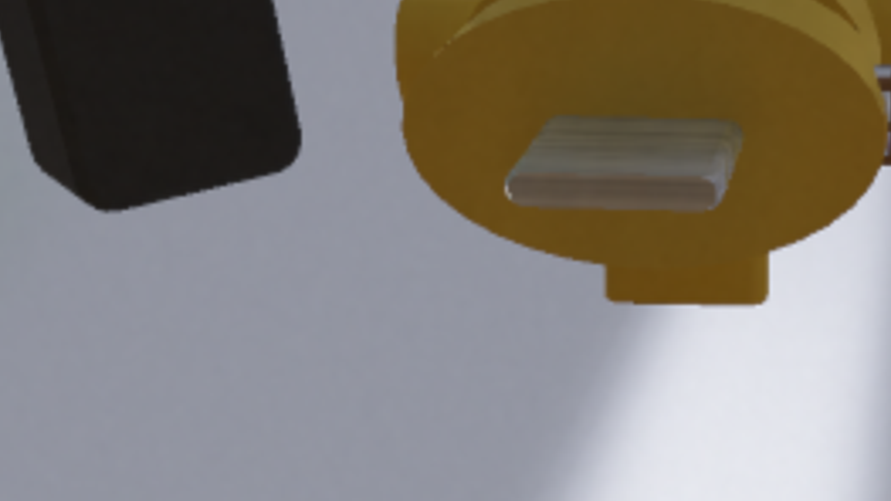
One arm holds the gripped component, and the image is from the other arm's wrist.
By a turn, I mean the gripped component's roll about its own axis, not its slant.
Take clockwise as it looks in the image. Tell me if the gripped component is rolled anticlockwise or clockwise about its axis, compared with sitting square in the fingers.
Clockwise
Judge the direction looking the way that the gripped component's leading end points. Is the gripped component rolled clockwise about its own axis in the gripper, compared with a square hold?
No
